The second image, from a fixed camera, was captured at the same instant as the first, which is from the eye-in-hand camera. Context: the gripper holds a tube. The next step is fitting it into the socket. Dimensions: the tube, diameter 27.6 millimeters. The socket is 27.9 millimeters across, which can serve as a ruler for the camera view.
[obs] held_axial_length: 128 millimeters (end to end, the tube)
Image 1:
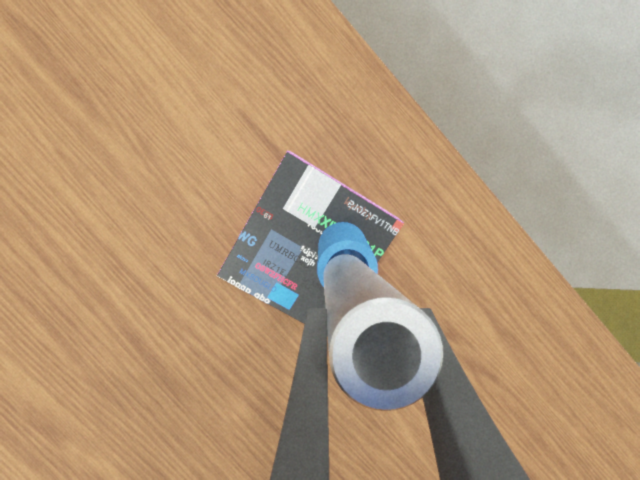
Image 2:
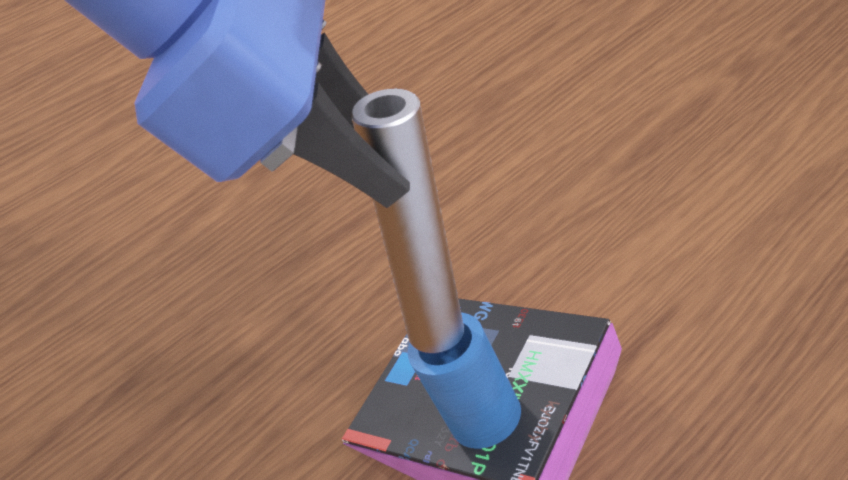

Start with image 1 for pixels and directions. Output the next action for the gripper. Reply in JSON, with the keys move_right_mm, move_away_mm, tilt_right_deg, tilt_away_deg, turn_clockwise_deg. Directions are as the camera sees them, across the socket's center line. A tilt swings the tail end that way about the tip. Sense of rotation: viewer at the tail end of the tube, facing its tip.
{"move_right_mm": 2.2, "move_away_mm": -1.4, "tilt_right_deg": -3, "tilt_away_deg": 12, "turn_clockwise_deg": 0}
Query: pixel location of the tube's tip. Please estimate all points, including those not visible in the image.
[345, 276]
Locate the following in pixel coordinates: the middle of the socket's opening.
[347, 269]
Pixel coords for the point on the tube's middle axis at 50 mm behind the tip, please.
[353, 291]
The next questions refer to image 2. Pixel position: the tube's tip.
[435, 331]
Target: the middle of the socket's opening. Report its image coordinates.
[444, 342]
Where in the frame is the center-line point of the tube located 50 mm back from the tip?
[418, 254]
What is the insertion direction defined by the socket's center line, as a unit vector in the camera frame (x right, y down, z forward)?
[0.37, 0.71, 0.59]
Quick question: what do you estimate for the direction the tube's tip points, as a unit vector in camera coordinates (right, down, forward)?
[0.17, 0.75, 0.63]
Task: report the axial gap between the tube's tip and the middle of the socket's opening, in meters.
0.0071 m
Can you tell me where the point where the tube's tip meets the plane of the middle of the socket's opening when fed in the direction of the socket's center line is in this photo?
[441, 340]
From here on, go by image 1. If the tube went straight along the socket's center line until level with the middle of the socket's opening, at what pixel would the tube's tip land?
[344, 272]
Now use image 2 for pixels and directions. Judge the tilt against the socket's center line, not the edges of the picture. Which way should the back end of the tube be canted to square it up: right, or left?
It should be canted left.
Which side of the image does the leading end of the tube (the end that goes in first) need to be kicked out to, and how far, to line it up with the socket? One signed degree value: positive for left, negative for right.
-11°
